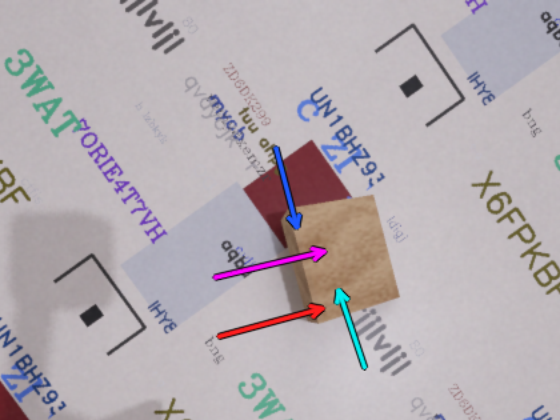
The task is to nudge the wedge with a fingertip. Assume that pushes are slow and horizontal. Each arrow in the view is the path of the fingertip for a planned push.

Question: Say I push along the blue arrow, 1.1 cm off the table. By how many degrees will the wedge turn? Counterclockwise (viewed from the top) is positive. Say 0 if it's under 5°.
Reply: 15
